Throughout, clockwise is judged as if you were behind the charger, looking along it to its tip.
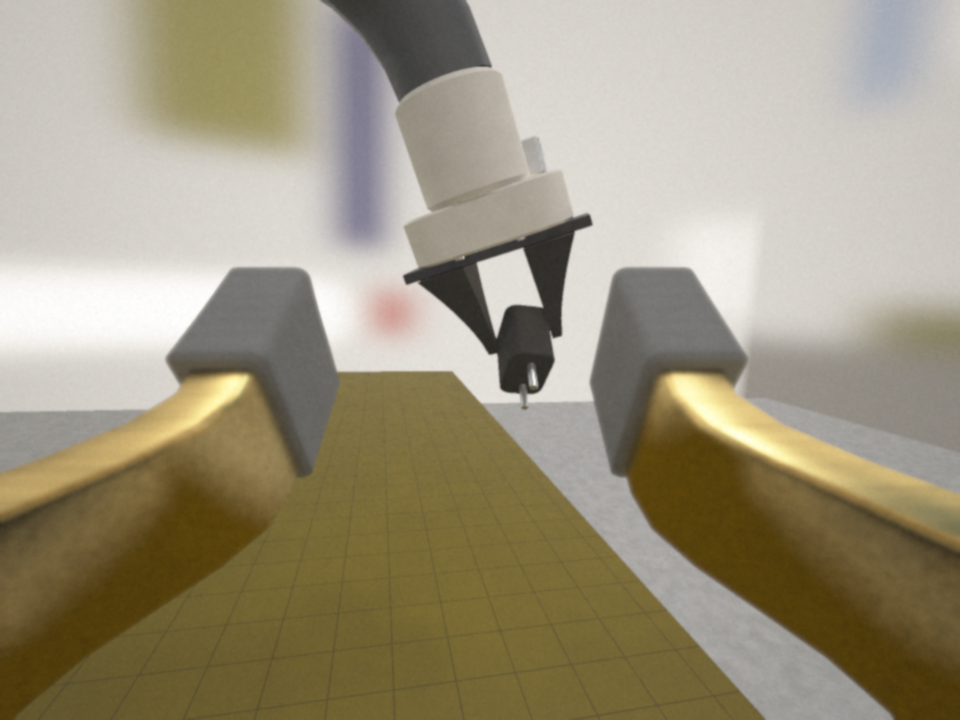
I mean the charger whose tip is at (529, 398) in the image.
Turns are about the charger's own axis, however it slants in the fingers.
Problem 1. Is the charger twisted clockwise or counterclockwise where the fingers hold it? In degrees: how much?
31° counterclockwise
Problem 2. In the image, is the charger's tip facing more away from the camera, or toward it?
Toward
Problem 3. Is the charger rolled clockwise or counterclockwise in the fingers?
Counterclockwise
